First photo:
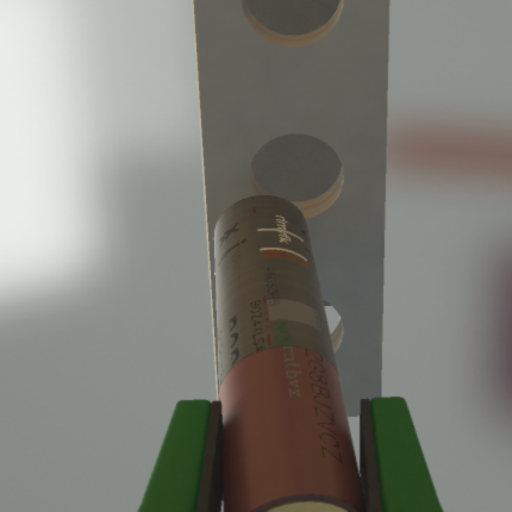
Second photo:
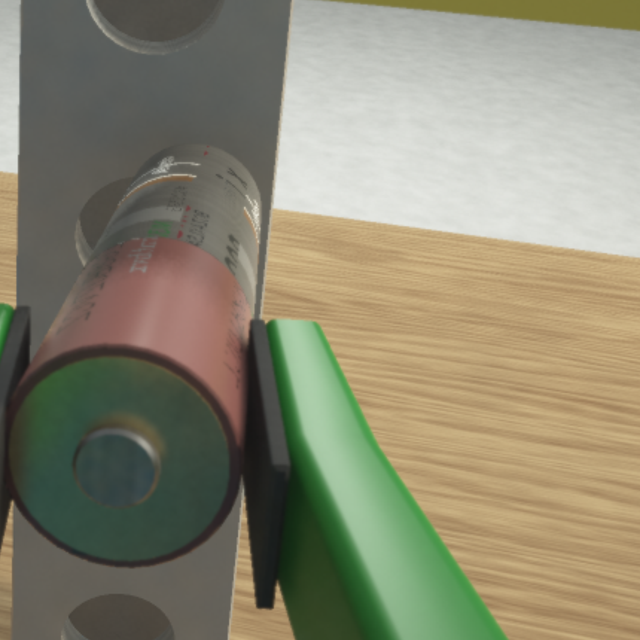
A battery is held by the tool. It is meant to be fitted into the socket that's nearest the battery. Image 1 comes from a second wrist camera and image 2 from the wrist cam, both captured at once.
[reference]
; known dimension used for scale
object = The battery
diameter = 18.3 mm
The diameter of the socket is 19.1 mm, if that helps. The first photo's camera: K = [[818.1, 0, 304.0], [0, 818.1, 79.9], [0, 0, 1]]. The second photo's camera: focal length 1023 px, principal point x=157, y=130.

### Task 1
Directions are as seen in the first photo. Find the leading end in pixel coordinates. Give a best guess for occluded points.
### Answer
x=261, y=233
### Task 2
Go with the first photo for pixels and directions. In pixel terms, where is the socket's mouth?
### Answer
x=296, y=177
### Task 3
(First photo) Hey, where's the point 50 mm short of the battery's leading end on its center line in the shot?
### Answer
x=286, y=446
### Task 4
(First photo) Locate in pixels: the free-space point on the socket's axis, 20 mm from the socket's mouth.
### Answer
x=295, y=228
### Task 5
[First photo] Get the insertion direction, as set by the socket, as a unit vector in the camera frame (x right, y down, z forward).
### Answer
[0.00, -0.34, 0.94]
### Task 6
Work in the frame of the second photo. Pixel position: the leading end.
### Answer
x=193, y=208
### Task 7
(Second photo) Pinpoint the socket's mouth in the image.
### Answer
x=140, y=237
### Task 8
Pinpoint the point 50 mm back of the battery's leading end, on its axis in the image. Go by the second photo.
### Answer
x=144, y=371
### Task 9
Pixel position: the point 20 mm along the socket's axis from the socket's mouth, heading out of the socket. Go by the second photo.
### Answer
x=136, y=304
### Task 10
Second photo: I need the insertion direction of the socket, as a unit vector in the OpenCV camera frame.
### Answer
[0.01, -0.32, 0.95]
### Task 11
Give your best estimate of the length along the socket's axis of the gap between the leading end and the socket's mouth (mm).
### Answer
7.5 mm
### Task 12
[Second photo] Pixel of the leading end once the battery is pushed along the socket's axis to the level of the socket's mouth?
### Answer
x=192, y=187
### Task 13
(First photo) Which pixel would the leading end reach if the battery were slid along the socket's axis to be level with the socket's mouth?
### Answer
x=262, y=214
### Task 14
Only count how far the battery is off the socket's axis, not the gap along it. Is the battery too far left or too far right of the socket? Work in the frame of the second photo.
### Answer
right
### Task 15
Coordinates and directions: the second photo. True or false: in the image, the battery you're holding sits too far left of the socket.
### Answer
False
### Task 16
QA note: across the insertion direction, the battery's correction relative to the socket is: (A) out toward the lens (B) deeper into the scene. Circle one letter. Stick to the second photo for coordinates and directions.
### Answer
B
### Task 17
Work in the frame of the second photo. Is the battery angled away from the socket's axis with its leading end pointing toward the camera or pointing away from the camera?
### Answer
away
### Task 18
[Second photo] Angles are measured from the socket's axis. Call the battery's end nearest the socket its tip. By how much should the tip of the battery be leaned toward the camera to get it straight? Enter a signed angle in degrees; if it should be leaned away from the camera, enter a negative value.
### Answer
6°
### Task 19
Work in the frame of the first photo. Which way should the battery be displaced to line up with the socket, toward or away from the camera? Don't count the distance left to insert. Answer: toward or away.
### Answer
toward
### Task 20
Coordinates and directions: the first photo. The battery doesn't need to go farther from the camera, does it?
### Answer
No, it doesn't.
